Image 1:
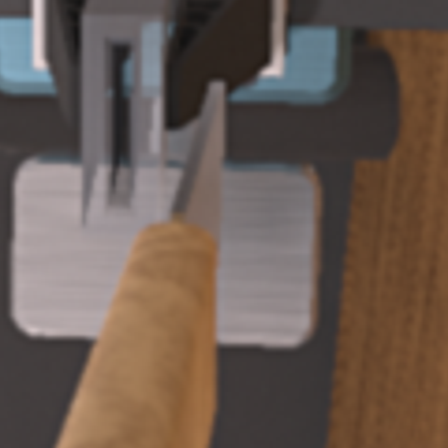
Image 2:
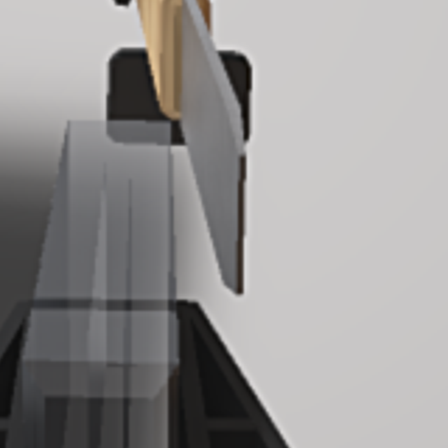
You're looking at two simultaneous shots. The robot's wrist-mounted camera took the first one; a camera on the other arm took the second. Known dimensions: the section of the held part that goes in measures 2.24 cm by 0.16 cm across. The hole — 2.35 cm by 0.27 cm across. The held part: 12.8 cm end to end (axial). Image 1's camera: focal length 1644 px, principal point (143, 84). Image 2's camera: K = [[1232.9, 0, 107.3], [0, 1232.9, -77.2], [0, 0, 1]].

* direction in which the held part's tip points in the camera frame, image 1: [0.12, -0.24, 0.96]
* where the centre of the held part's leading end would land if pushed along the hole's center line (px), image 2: (245, 257)

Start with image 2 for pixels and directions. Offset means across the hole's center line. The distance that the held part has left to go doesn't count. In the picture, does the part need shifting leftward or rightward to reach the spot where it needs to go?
It needs shifting leftward.

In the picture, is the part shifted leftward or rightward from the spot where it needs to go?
It's shifted rightward.
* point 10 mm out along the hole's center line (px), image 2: (121, 218)
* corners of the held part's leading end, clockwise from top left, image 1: (218, 87), (224, 87), (221, 210), (215, 210)

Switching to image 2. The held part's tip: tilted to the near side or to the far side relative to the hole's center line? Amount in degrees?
0°

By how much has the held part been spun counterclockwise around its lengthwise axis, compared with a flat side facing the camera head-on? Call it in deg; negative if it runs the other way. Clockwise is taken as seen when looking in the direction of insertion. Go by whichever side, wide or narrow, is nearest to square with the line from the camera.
18
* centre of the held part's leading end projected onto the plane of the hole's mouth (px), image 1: (220, 134)
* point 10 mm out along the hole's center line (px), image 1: (116, 148)

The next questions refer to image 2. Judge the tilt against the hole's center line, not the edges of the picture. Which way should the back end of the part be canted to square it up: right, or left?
It should be canted right.

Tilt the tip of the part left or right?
Left
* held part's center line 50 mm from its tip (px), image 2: (193, 79)
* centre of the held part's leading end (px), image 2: (241, 226)
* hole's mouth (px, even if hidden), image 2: (118, 260)
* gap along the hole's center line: 7.2 mm
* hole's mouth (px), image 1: (120, 127)
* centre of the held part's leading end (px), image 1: (220, 149)
